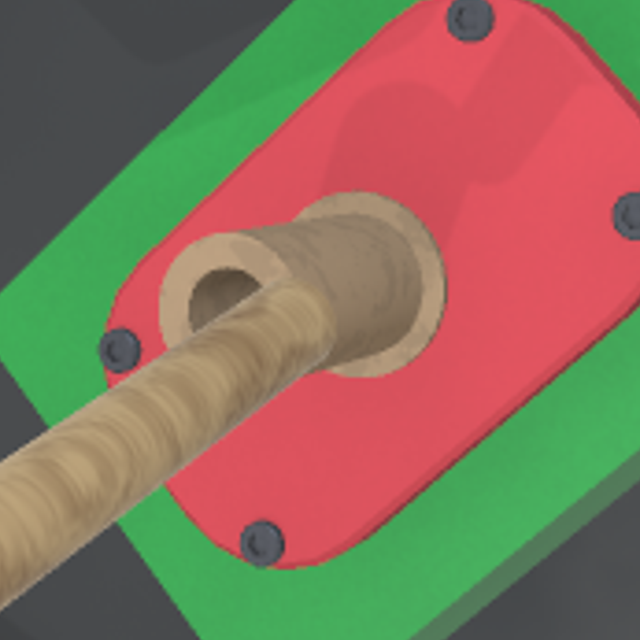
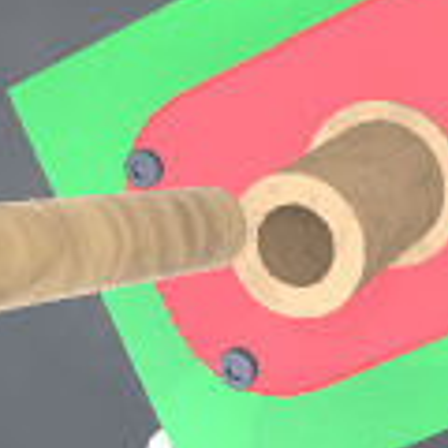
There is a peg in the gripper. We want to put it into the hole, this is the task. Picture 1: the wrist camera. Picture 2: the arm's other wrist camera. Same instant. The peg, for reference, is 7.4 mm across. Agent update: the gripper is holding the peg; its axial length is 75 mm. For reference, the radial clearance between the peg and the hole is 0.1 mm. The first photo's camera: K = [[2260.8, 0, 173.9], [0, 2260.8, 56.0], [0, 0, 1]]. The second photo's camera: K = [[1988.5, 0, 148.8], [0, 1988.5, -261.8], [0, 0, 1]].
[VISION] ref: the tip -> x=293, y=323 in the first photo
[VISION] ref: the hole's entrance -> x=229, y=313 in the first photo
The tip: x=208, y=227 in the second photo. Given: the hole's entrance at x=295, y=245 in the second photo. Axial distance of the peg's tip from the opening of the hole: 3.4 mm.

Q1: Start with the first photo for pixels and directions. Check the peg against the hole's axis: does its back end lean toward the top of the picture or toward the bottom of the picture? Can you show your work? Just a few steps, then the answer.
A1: Tip at x=293, y=323
30 mm back along its center line: x=115, y=451
If it were straight, that would be at x=107, y=369
The difference has a component of 82.0 px toward the bottom of the picture
At about 14.98 px/mm, that's 82.0 / 14.98 = 5.5 mm
Its back end leans asin(5.5 / 30) = 11° that way, so its tip points toward the top of the picture
Answer: down
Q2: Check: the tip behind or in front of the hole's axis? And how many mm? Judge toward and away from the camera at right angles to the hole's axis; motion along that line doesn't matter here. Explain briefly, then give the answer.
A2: The first photo: tip at x=293, y=323, hole at x=229, y=313
The second photo: tip at x=208, y=227, hole at x=295, y=245
Let g be the gap along the axis, d the offset away from the first photo's camera, and s the offset downward in the first photo
s ≈ 1.9 mm
In the first photo it looks -4.8 mm out along the axis: 0.45 g + 0.89 d - 0.01 s = -4.8
In the second photo it looks 5.6 mm out along the axis: 0.42 g - 0.74 d - 0.53 s = 5.6
Solving: g = 3.3 mm, d = -7.0 mm
Answer: 7.0 mm in front
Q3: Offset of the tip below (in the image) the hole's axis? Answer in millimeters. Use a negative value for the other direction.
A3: +1.9
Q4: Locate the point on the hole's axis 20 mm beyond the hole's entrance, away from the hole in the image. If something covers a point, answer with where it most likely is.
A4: x=109, y=340
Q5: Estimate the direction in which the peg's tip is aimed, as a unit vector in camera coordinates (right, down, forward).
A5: [0.45, -0.19, 0.87]
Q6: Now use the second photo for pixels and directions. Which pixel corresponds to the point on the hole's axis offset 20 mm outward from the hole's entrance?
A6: x=211, y=304
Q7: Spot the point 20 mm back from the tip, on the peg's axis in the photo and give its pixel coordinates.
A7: x=124, y=239
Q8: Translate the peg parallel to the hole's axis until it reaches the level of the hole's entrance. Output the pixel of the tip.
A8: x=222, y=218
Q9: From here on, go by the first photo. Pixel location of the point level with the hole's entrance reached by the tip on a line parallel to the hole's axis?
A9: x=311, y=318
